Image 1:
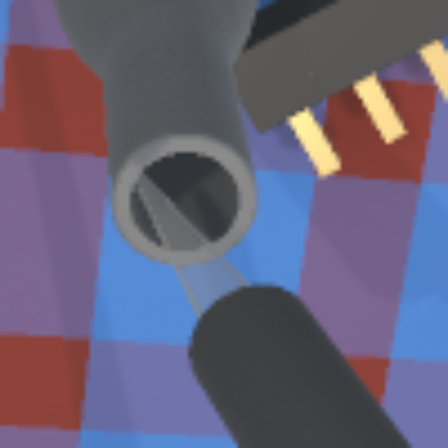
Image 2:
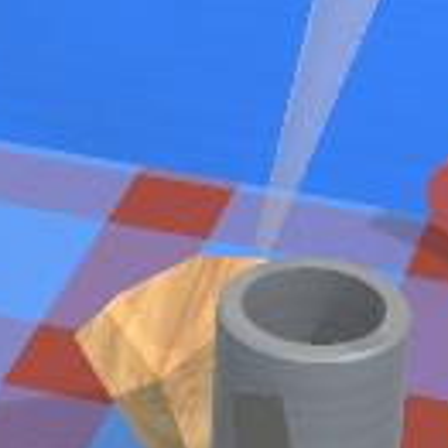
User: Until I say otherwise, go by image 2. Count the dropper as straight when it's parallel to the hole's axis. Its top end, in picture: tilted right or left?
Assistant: right
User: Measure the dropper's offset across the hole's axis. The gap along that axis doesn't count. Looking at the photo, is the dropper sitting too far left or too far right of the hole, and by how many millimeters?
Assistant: Too far left, 4.8 mm
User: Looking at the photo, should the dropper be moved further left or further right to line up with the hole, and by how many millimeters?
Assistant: Further right, 4.8 mm
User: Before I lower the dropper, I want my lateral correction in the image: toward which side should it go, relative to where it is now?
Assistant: The right.
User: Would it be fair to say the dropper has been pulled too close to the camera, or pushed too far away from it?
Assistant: pushed
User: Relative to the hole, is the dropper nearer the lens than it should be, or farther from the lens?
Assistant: Farther
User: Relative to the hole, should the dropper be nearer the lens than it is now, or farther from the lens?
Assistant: Nearer
